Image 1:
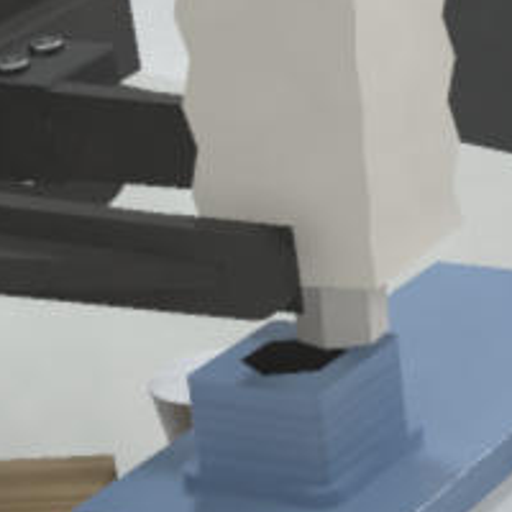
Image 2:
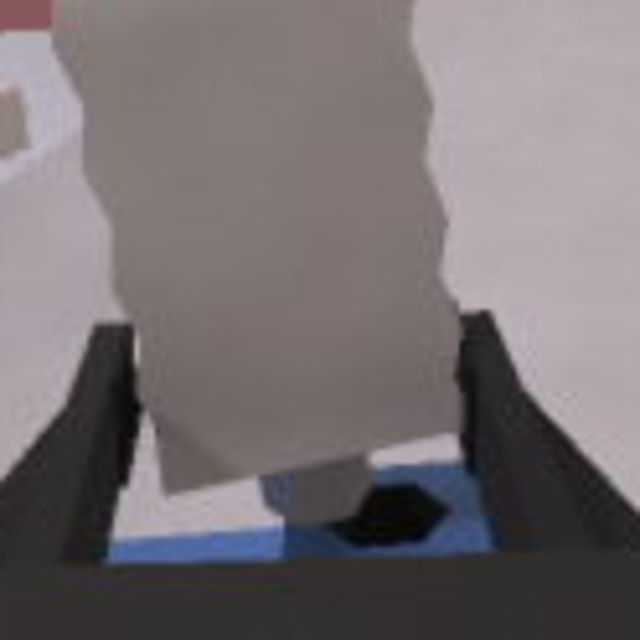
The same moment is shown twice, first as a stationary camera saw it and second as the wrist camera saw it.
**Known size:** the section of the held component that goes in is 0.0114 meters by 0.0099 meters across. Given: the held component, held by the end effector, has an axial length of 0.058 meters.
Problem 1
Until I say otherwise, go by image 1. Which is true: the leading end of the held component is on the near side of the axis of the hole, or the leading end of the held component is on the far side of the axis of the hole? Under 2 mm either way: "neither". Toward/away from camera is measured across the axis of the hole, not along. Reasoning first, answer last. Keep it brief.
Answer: Image 1: tip at (343, 335), hole at (293, 356)
Image 2: tip at (319, 497), hole at (385, 514)
Let g be the gap along the axis, d the offset away from image 1's camera, and s the offset to the right in image 1
s ≈ 6.3 mm
In image 1 it looks 1.8 mm out along the axis: 0.93 g + 0.36 d = 1.8
In image 2 it looks -6.6 mm across the axis (right is positive): -0.83 d - 0.56 s = -6.6
Solving: g = 0.5 mm, d = 3.7 mm
=> far side

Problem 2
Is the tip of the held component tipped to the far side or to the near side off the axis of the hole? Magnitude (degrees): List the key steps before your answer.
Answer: If it were straight, the held component would be seen about 69° from end-on
It's seen about 73° from end-on
Its back end leans 73 - 69 = 4° to the far side, so its tip points to the near side
=> 4° to the near side

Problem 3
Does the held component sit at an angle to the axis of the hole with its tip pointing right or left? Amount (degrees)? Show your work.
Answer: Tip at (343, 335)
30 mm back along its center line: (323, 93)
If it were straight, that would be at (317, 98)
The difference has a component of 6.5 px right
At about 8.48 px/mm, that's 6.5 / 8.48 = 0.8 mm
Its back end leans asin(0.8 / 30) = 2° that way, so its tip points left
=> 2° left

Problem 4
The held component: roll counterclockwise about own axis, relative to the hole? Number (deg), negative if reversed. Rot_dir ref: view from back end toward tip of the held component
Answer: 9

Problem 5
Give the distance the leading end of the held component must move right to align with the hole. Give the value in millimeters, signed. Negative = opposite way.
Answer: -6.3

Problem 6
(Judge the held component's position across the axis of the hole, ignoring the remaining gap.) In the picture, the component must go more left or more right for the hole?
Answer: More left

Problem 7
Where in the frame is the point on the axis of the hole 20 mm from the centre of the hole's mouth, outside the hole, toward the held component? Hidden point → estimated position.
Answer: (275, 198)

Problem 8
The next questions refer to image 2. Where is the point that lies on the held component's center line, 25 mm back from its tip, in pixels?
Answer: (277, 276)

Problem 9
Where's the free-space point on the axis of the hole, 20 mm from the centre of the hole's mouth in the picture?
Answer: (370, 333)

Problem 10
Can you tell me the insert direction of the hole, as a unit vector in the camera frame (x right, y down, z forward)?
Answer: [0.10, 0.91, 0.40]

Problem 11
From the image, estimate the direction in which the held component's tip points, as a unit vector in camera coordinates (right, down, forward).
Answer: [0.17, 0.90, 0.41]

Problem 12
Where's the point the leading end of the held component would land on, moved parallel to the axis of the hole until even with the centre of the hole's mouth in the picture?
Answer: (320, 502)

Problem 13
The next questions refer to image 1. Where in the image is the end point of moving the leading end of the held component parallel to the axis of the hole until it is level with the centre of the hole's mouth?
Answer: (343, 339)

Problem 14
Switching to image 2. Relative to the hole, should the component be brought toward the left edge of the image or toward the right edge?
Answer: It should be brought toward the right edge.
